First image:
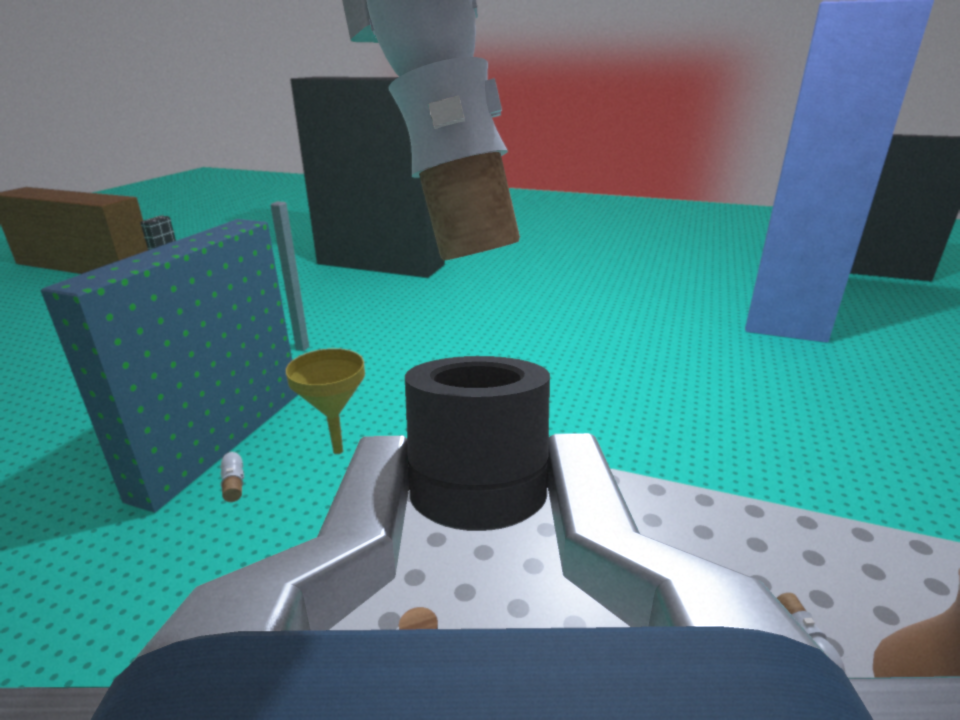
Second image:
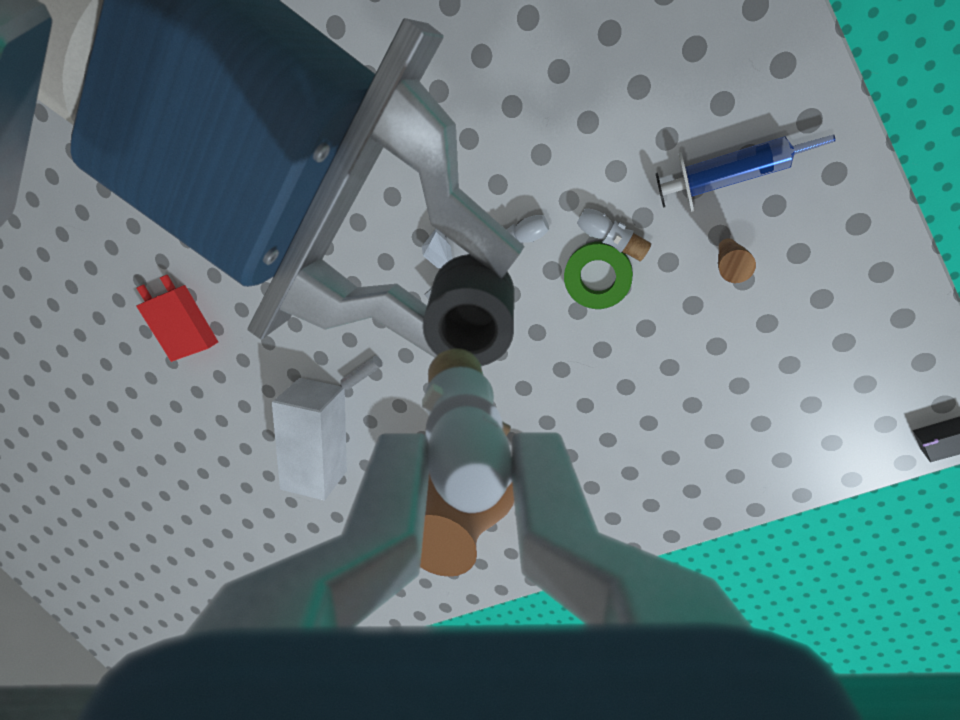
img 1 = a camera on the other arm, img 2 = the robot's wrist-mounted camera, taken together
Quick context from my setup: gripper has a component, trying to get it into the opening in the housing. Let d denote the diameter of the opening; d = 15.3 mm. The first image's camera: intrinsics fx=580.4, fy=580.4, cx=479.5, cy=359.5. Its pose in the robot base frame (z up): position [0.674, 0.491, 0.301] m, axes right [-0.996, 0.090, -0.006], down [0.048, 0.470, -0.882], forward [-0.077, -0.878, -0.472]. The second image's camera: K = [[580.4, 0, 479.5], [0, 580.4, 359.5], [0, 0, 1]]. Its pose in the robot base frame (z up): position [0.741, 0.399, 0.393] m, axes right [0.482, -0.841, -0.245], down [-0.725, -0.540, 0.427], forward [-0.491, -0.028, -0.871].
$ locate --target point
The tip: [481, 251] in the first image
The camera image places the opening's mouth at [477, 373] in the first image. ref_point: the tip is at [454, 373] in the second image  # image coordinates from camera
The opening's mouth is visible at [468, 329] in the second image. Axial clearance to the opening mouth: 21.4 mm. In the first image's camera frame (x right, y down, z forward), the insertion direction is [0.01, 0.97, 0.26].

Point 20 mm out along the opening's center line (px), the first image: [476, 258]
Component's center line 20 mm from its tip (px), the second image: [461, 411]
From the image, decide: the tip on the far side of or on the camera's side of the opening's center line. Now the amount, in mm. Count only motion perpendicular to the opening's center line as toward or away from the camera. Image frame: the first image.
2 mm to the camera's side
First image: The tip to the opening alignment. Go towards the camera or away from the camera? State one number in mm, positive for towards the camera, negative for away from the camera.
-2
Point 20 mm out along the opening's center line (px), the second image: [462, 370]
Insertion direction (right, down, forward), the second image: [0.05, -0.55, 0.83]
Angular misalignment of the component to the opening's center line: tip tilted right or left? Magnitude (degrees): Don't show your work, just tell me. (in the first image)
14 deg right
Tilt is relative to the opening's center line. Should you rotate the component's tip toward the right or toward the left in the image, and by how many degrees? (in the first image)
Toward the left, 14°
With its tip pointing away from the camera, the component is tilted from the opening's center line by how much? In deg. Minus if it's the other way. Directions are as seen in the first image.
-2
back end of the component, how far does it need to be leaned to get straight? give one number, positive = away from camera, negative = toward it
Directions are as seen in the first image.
-2°
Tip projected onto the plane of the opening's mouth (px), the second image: [461, 328]
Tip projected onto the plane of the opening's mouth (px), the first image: [481, 376]
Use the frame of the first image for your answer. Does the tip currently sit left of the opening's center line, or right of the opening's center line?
Right
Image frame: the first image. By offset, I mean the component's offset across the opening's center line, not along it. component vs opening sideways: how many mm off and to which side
1 mm, right
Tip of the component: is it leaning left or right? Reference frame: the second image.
Left.
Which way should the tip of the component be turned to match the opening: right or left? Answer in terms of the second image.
Right
